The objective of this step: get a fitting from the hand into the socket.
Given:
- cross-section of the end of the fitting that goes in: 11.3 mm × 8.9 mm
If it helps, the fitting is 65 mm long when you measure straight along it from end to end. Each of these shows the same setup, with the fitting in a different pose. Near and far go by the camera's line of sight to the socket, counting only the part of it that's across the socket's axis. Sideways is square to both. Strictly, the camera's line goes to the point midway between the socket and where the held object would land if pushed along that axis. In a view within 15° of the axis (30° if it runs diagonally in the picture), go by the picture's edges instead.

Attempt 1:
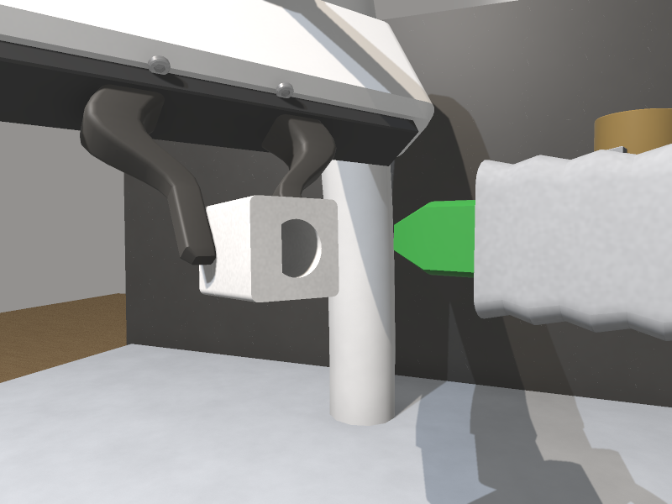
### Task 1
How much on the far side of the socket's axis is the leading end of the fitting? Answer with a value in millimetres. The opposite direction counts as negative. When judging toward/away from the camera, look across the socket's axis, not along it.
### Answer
+2.7

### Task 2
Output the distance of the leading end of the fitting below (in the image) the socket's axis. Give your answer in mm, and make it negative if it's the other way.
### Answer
-1.1
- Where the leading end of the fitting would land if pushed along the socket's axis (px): x=308, y=242
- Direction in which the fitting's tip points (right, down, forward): [-0.76, -0.03, 0.64]

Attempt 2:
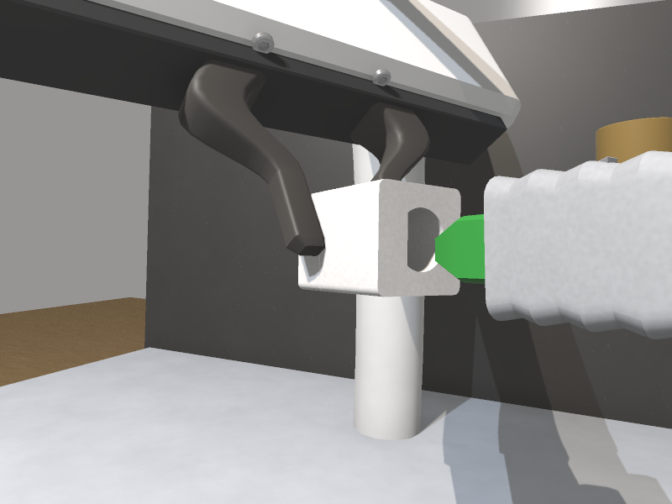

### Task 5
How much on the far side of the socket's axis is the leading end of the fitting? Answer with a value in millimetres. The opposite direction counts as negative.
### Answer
+0.3

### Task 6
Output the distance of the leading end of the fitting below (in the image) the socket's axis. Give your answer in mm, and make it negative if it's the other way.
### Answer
+2.0
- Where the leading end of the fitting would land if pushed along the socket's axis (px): x=423, y=250
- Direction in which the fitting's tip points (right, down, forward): [-0.57, 0.01, 0.82]

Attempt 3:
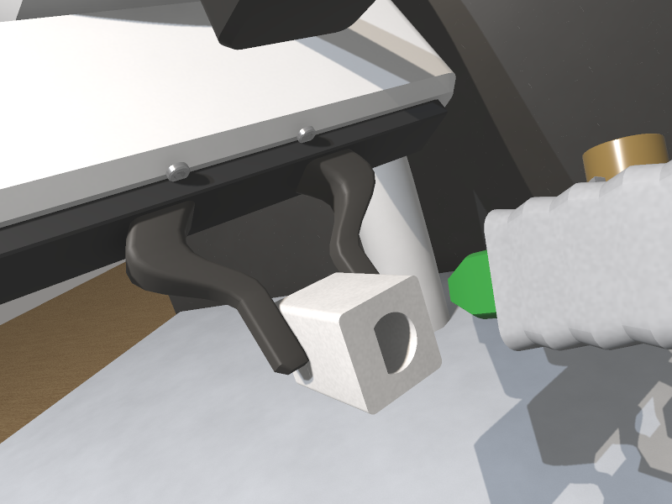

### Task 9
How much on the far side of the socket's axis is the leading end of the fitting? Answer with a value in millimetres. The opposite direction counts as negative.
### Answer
+2.8

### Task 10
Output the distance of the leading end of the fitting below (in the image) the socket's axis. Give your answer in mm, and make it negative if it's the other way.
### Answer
-11.3
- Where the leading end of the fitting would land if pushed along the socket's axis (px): x=411, y=286
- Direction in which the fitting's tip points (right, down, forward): [-0.50, 0.18, 0.85]

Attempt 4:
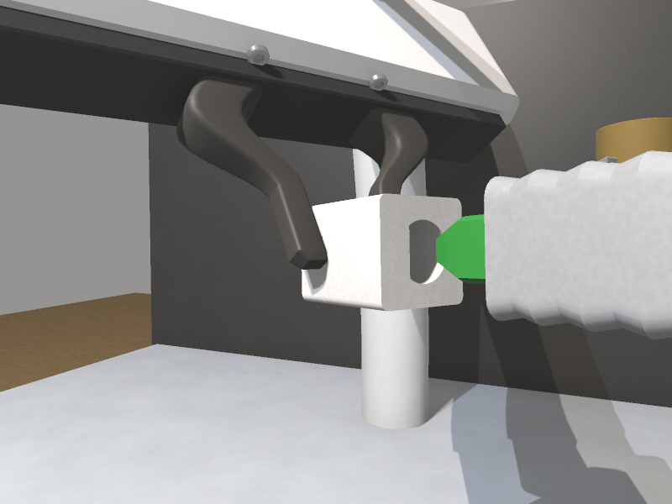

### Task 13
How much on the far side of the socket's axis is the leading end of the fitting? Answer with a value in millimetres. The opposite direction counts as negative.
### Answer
+0.1

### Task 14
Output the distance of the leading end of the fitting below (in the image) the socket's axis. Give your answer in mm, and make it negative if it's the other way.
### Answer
-0.2
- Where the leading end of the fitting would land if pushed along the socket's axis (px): x=424, y=250
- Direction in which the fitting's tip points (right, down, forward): [-0.56, 0.01, 0.83]

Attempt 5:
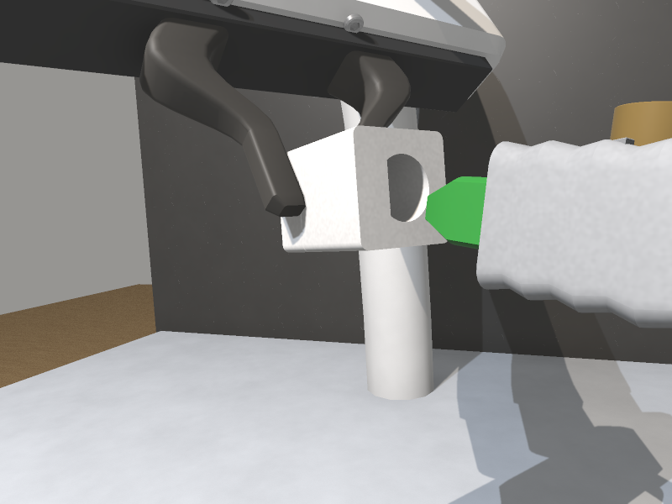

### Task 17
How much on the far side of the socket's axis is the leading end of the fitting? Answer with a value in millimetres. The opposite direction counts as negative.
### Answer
+2.7

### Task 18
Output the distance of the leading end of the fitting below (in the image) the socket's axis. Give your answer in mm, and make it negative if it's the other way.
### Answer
+4.1
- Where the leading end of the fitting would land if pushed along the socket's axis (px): x=418, y=209
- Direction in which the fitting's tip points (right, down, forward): [-0.61, -0.15, 0.78]

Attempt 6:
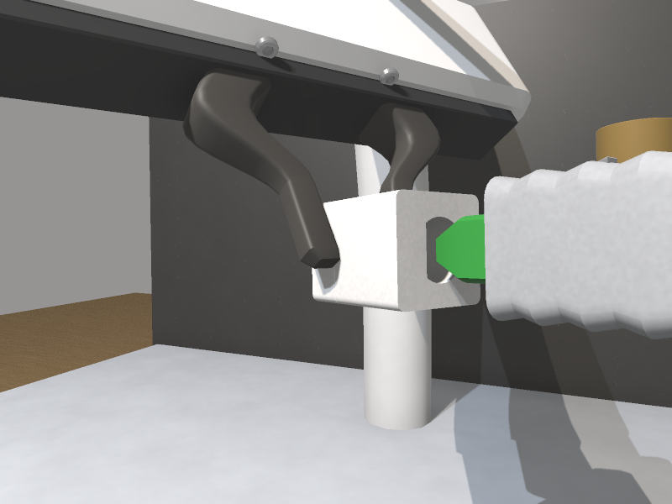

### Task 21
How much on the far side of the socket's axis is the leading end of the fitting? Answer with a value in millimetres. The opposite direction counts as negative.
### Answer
0.0

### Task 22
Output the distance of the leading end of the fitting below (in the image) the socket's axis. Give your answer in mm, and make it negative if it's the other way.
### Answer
0.0
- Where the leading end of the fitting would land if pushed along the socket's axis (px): x=440, y=250
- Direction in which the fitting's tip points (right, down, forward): [-0.56, 0.01, 0.83]

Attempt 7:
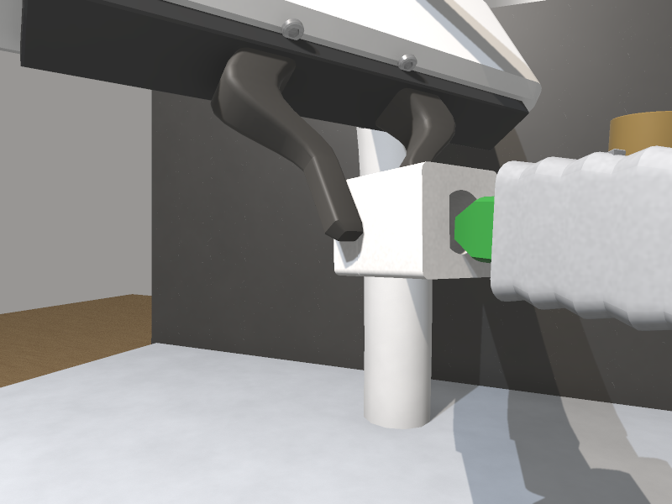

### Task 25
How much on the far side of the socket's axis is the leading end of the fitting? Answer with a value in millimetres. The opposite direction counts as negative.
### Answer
-1.3

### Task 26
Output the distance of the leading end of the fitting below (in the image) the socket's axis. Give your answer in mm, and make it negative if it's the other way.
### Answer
+1.1
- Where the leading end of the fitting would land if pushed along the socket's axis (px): x=458, y=228
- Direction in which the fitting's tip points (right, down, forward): [-0.47, -0.08, 0.88]

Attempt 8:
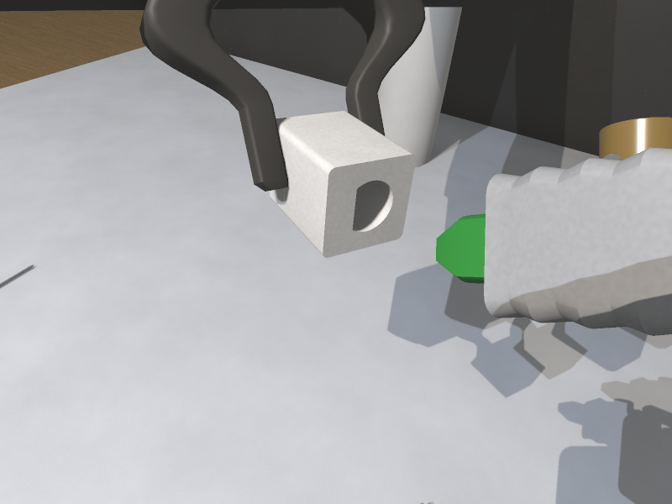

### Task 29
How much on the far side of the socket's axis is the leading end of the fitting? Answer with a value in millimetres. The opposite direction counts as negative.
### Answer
+0.4

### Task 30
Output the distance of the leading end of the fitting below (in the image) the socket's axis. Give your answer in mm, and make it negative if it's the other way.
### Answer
-2.4
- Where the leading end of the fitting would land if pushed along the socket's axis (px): x=377, y=198
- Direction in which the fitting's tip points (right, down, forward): [-0.56, 0.01, 0.83]
